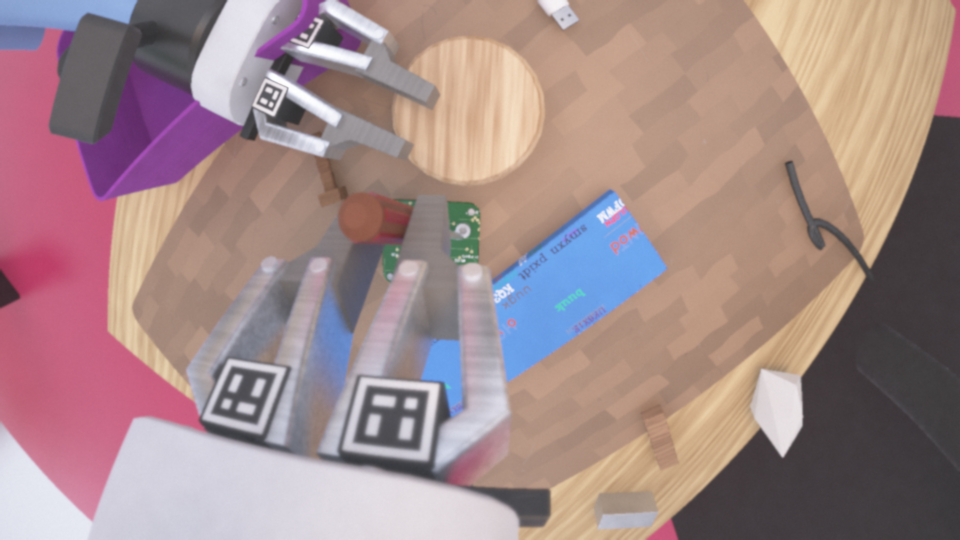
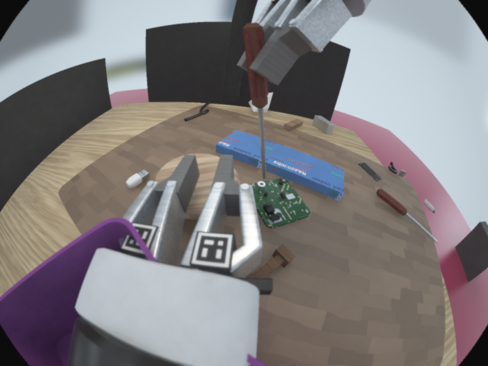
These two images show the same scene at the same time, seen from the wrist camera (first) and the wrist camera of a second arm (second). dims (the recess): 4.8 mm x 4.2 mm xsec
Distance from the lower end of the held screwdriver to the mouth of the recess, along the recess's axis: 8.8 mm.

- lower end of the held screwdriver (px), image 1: [460, 236]
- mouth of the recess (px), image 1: [462, 230]
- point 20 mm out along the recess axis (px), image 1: [458, 238]
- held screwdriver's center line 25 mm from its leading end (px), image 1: [452, 235]
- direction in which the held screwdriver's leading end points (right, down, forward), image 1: [0.12, -0.03, 0.99]
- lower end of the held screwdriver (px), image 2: [264, 177]
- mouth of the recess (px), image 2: [261, 183]
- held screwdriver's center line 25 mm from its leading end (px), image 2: [263, 161]
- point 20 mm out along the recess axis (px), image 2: [264, 169]
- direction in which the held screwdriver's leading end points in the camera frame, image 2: [0.11, 0.63, 0.77]
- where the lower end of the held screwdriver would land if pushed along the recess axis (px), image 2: [262, 183]
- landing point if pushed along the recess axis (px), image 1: [462, 233]
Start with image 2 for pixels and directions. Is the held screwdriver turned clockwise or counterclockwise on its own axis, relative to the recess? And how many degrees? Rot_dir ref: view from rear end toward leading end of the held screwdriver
Hard to tell from this view: somewhere between 17 degrees clockwise and 17 degrees counterclockwise. I'd look again from closer, or from another side.
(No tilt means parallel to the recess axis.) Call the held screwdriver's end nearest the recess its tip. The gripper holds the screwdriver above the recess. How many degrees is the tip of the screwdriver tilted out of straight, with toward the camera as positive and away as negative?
-12°
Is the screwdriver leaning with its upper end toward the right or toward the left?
Its upper end is leaning toward the left.
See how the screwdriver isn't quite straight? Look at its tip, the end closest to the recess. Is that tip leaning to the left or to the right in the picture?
Right
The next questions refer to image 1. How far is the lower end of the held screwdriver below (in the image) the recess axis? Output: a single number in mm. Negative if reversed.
2
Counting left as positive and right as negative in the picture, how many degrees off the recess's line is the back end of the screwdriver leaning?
3°
